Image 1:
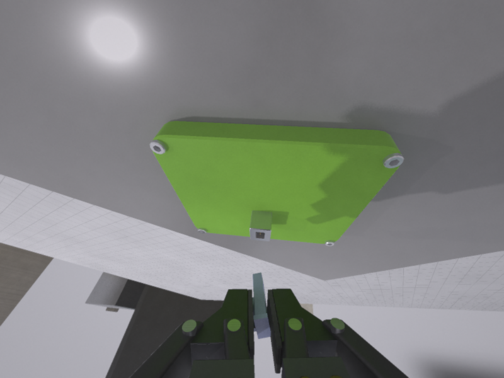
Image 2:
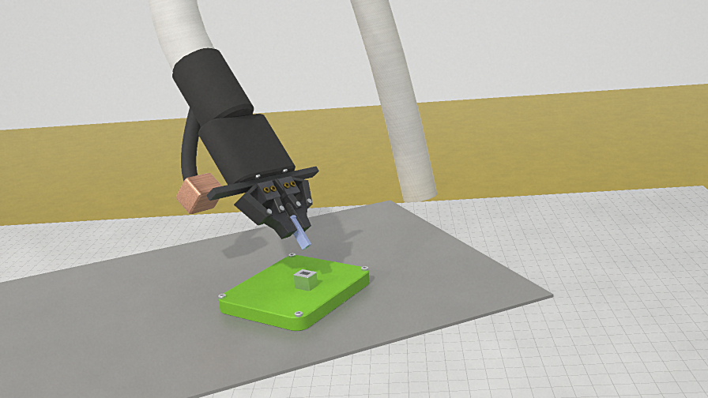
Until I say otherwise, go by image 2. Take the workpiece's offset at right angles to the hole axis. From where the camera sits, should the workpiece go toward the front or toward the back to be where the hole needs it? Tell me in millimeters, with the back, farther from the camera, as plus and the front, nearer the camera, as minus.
+1.7 mm
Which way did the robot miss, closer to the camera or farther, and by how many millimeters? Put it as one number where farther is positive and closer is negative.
-1.7 mm
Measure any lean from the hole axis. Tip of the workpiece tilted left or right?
Right
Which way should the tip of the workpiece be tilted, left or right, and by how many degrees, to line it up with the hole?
Left, 25 degrees
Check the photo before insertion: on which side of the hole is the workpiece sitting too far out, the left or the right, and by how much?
The right, 4.0 mm
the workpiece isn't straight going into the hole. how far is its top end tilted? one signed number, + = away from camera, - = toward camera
+34°
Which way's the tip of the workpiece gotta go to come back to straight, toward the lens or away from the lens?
Away
